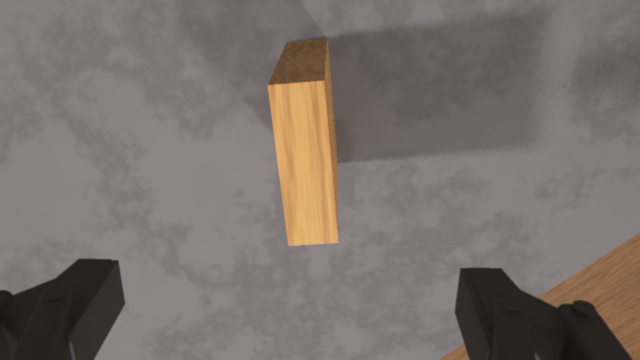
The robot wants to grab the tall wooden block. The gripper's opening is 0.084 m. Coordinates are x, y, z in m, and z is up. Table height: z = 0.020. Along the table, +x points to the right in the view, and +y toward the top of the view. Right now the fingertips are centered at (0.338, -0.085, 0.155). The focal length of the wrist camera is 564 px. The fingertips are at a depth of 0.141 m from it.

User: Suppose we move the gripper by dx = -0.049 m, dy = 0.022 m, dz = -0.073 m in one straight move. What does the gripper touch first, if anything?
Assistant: The tall wooden block

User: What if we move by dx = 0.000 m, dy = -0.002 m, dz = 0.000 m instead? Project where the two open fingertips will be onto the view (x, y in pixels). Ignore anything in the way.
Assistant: (123, 289) and (455, 297)

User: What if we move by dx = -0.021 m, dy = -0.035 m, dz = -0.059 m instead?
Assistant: (135, 270) and (359, 275)
